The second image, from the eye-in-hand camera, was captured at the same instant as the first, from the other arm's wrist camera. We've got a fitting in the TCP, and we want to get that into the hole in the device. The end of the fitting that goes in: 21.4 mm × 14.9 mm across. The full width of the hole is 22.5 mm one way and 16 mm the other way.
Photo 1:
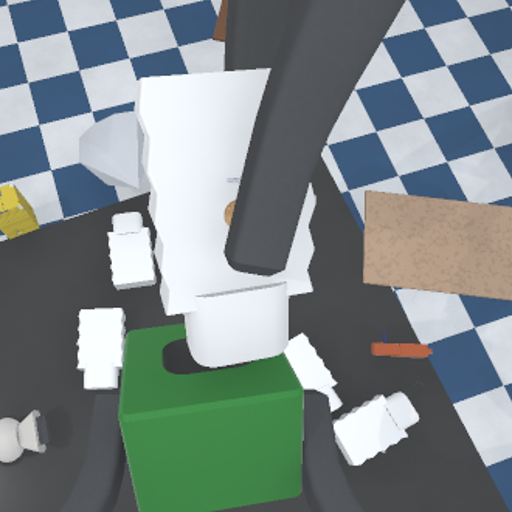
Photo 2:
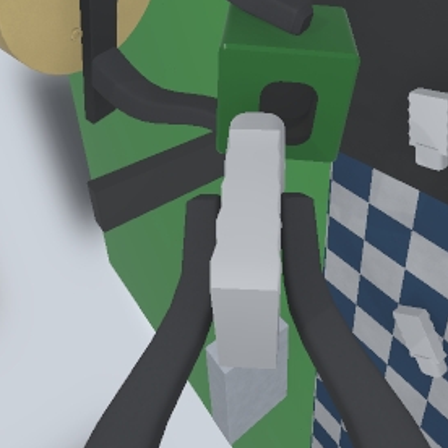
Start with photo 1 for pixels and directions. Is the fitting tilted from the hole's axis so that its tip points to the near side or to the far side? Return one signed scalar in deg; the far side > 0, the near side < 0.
0

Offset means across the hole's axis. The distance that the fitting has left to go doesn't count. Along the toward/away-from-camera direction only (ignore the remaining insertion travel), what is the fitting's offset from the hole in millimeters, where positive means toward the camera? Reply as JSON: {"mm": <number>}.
{"mm": 6.8}

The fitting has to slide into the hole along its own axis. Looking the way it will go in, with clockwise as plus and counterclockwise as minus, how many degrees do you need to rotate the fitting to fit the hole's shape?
+5°

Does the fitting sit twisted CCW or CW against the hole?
It sits twisted 5° CCW.

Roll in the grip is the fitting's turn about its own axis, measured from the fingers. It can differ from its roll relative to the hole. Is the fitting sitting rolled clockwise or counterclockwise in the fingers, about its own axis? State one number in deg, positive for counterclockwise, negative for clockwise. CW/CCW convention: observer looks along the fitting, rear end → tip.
0

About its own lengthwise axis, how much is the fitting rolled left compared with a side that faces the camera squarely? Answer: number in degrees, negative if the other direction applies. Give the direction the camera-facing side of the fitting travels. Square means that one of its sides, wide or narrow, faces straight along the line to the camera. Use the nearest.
-14

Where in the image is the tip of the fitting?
(237,344)

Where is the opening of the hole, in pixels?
(208,351)

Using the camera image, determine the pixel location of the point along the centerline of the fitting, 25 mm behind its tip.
(231,236)

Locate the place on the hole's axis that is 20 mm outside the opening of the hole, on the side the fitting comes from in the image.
(201,275)

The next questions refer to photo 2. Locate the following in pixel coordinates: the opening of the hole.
(286,115)

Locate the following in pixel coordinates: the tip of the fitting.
(257,141)

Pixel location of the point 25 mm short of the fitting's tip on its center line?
(253,211)

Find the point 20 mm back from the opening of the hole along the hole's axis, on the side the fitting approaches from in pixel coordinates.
(287,164)

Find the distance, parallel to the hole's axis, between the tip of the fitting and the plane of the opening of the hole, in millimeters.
5.7 mm

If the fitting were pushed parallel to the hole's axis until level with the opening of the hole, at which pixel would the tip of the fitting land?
(258,128)

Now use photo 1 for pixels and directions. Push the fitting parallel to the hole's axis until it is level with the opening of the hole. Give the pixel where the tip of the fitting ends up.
(238,365)
